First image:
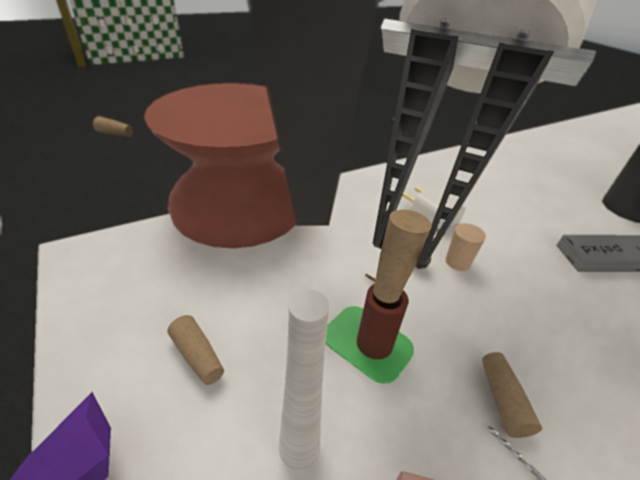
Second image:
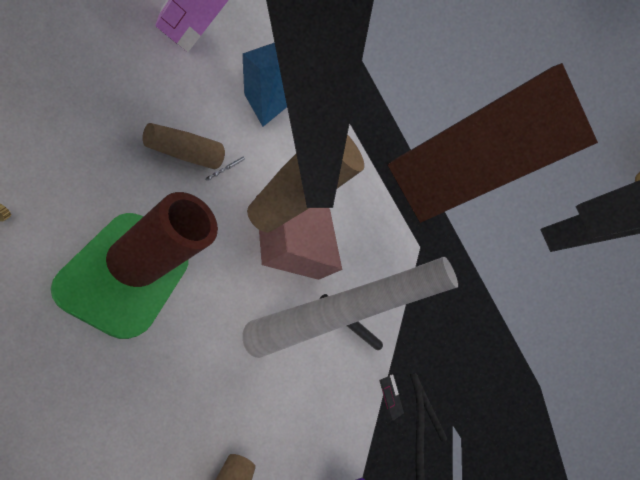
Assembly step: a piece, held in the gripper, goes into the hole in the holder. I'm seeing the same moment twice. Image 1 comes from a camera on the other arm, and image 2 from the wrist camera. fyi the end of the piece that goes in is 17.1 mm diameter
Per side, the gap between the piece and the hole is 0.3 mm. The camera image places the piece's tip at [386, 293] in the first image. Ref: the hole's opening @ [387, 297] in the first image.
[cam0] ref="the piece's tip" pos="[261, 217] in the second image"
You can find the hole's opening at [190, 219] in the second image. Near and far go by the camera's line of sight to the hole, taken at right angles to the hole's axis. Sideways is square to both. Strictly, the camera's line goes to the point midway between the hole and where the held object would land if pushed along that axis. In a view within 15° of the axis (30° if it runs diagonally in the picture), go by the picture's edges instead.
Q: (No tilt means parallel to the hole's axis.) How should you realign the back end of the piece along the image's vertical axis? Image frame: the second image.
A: Tilt it down
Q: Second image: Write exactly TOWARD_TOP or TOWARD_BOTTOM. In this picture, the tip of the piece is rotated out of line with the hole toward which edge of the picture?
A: TOWARD_BOTTOM
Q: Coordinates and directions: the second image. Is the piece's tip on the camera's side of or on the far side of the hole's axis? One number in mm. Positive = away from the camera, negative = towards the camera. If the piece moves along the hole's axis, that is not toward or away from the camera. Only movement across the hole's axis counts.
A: 9.3
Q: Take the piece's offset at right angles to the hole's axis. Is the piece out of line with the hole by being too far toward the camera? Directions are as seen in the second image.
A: No
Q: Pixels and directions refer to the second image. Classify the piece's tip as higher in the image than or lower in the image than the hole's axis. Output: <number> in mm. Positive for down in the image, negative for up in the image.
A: 14.5
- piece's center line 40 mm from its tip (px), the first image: [408, 227]
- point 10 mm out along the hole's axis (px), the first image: [390, 285]
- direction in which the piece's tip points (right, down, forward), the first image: [-0.12, 0.80, 0.59]
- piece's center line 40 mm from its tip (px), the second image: [336, 154]
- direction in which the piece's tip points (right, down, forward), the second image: [-0.70, 0.46, 0.55]
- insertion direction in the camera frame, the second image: [-0.77, 0.39, 0.51]
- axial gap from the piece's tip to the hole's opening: 21.4 mm
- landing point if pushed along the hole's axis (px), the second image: [227, 239]
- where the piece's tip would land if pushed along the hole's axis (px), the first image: [379, 319]
